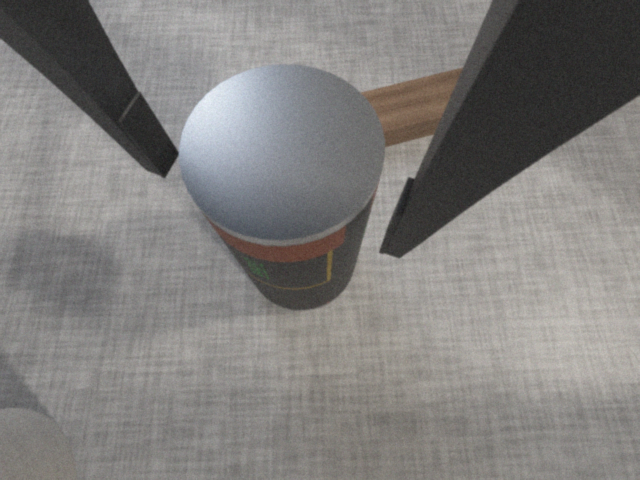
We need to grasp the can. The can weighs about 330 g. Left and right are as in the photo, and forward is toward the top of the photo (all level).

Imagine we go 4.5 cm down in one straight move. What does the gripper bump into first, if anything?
Nothing
